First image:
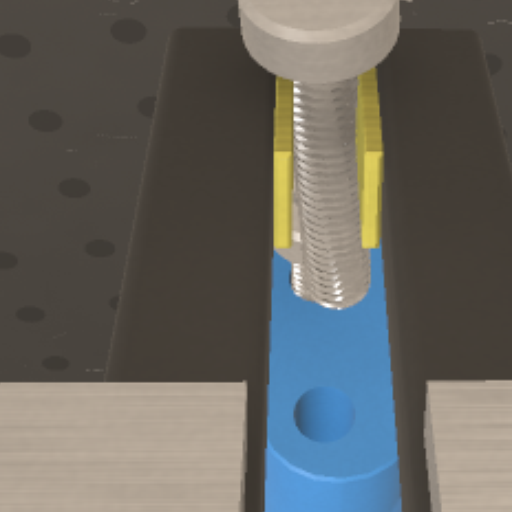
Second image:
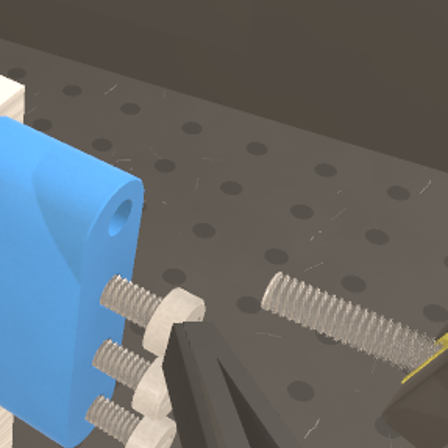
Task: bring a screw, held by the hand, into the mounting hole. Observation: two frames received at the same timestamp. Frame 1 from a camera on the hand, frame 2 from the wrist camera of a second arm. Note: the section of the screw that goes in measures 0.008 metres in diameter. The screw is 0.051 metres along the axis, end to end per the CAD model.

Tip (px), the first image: [338, 282]
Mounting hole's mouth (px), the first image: [324, 414]
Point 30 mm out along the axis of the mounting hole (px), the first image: [328, 289]
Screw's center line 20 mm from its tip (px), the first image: [331, 179]
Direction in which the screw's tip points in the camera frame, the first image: [0.03, 0.71, 0.71]
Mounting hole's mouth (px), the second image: [120, 217]
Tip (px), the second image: [270, 289]
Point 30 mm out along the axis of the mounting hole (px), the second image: [252, 283]
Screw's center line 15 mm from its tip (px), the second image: [348, 323]
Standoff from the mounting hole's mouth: 34 mm
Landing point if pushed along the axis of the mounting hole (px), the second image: [118, 214]
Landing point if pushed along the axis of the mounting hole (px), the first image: [332, 424]
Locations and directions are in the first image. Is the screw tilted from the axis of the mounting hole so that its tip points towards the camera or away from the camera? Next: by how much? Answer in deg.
Away, 1°
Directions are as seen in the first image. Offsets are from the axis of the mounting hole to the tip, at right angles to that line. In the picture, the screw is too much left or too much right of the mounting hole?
Too much right
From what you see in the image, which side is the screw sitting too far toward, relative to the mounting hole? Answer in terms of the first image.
The right
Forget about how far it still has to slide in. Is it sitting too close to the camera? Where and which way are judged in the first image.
Yes
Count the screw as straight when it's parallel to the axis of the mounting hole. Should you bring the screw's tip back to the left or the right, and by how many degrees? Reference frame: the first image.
The left, 3°
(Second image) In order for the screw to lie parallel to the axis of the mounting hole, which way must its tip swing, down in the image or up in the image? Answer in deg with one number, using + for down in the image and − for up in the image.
-3
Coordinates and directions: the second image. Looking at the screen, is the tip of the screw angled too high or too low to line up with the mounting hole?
Too low
